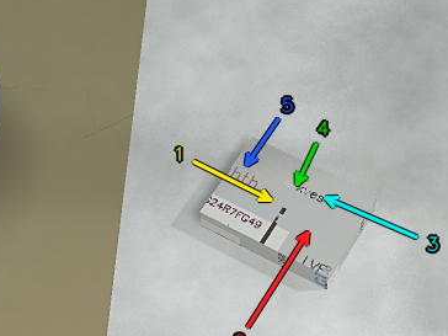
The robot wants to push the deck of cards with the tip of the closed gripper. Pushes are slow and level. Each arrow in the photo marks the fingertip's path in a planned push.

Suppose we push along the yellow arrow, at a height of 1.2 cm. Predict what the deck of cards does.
It slides along with almost no turn.
